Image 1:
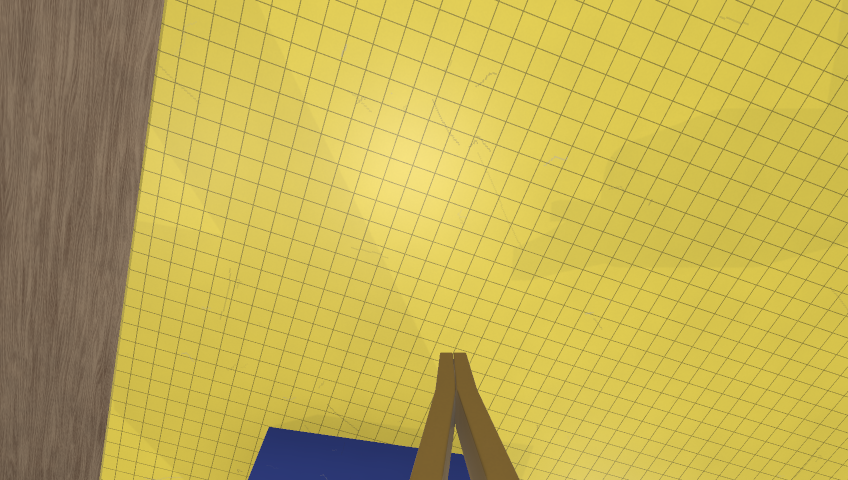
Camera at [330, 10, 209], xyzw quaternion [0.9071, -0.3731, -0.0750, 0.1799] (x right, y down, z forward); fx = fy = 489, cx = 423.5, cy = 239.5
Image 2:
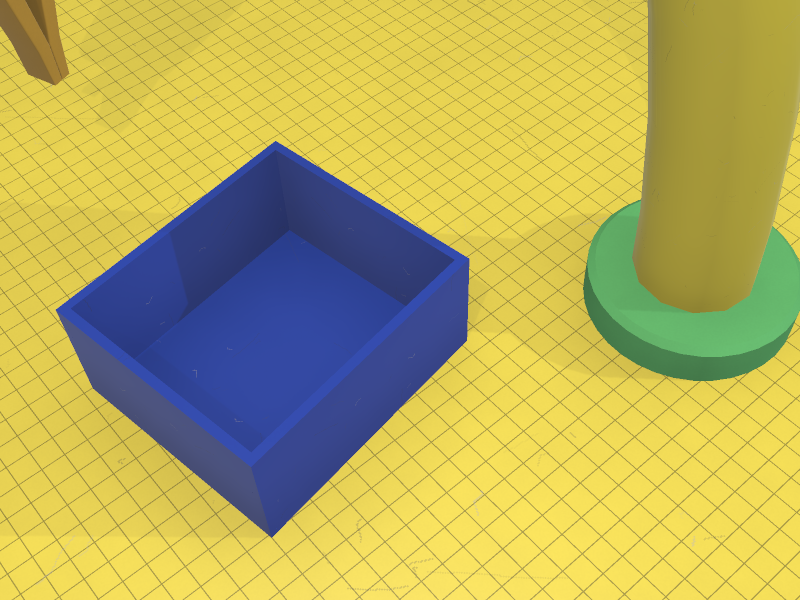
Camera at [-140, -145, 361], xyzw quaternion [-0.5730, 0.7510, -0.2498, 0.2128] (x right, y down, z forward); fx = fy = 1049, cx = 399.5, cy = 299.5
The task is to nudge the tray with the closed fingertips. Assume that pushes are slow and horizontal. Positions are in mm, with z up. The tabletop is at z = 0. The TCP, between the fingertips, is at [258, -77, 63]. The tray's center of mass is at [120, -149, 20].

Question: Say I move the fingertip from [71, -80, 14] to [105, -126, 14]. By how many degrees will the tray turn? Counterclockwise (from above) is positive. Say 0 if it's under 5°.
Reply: 0
